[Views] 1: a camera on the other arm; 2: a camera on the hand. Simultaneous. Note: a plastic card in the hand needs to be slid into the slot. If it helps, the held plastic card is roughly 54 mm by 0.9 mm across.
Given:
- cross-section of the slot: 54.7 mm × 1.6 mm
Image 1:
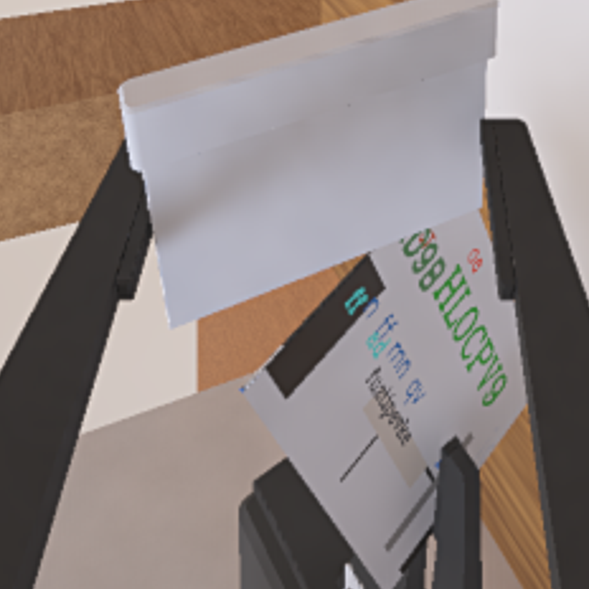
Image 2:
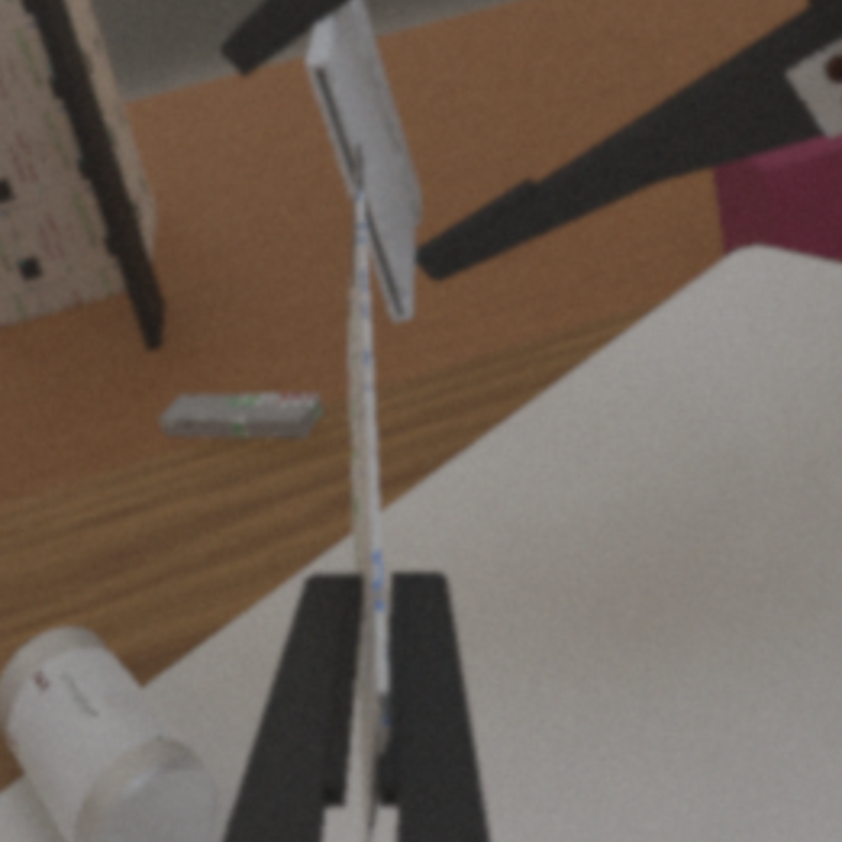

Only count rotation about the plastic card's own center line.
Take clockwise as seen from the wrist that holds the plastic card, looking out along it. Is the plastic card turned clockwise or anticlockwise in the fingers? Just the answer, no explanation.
Clockwise

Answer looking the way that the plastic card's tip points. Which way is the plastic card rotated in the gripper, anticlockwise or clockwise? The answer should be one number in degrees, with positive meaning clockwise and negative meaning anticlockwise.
6

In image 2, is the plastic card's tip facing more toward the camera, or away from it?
Away

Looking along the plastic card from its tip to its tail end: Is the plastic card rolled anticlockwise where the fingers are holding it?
Yes

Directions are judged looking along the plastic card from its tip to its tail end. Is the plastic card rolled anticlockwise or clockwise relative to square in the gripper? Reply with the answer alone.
Anticlockwise
